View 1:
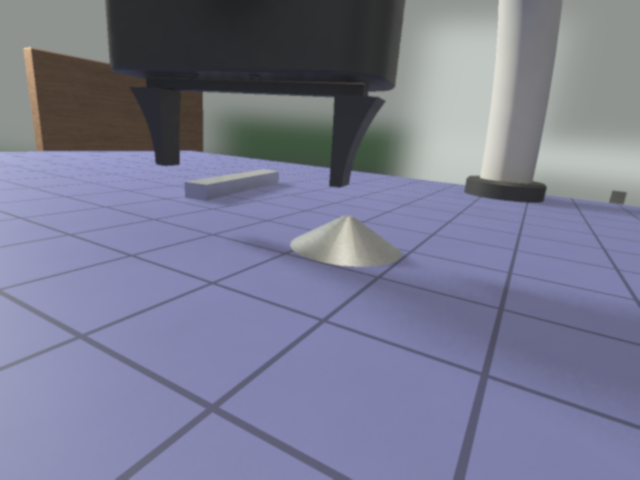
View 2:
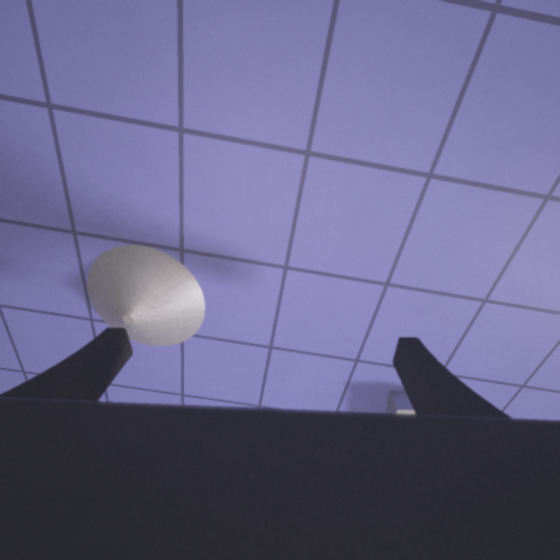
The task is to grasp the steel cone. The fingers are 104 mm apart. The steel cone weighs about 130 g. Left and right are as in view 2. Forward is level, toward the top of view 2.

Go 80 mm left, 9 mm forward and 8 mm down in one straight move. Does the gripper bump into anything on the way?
No.
